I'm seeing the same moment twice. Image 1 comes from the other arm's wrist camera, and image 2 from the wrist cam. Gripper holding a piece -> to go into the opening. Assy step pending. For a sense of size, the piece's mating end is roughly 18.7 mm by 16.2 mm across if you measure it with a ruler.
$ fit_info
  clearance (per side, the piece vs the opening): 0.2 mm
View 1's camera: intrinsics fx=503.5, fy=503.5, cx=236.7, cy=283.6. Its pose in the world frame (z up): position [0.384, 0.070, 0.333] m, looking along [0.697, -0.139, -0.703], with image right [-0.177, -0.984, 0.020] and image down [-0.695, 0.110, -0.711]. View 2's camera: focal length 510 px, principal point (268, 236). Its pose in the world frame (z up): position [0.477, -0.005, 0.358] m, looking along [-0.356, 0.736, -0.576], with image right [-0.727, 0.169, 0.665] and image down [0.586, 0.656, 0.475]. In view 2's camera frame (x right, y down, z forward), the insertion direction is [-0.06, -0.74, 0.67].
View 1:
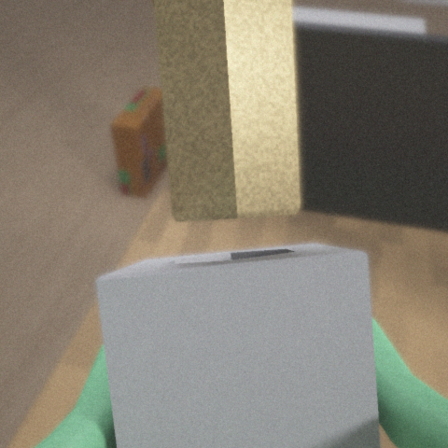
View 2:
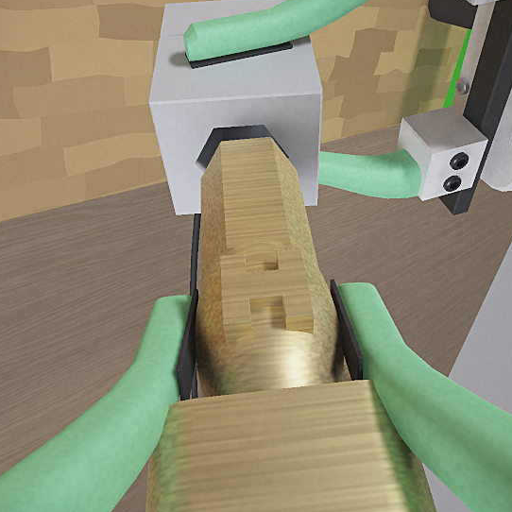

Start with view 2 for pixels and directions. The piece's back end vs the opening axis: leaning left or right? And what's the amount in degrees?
right, 2 deg
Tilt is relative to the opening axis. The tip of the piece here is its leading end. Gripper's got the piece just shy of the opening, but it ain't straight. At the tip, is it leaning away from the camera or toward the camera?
Away
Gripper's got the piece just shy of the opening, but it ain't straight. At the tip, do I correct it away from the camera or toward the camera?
Toward
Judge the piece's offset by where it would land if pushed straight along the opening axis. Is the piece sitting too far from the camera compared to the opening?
No
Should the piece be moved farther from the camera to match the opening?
Yes
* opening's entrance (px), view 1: (230, 255)
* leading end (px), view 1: (236, 217)
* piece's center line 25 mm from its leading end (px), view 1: (223, 19)
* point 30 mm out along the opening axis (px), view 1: (208, 29)
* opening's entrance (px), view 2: (242, 160)
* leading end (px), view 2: (248, 171)
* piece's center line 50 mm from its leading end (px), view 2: (277, 419)
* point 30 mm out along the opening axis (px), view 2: (247, 277)
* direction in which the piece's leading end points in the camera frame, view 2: [-0.10, -0.71, 0.69]
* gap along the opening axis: 5.1 mm
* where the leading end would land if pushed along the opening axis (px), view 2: (247, 155)
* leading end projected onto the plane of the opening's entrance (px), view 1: (239, 255)
